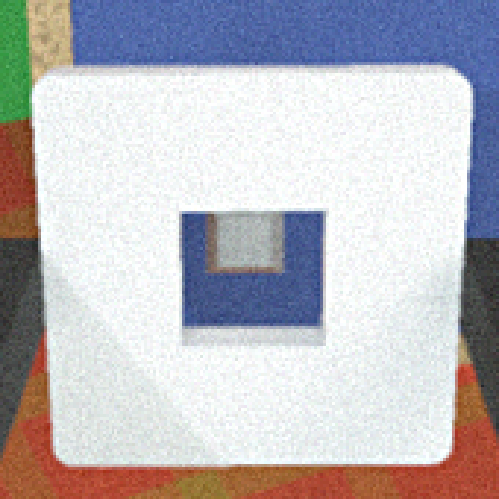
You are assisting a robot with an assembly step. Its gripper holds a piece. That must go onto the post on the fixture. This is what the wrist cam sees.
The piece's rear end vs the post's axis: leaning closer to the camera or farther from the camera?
Closer
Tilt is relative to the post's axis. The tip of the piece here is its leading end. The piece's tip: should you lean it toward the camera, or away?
toward
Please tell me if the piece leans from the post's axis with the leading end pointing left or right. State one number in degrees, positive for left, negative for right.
0.3
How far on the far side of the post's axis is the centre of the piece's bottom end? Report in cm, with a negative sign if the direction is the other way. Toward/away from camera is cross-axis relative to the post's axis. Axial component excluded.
0.05
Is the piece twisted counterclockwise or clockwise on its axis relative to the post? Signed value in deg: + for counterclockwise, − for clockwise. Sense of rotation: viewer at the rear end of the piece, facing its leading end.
0.3
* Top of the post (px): [244, 242]
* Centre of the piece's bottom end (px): [252, 262]
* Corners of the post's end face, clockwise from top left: [218, 217], [271, 218], [271, 266], [218, 266]
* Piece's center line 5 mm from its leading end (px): [252, 277]
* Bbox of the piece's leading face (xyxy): [40, 64, 462, 440]
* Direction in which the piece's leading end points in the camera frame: [-0.01, -0.29, 0.96]
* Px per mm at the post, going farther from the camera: 7.0
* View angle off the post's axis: 23.4°
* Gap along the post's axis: 0.52 cm
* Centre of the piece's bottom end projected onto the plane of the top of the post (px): [252, 245]
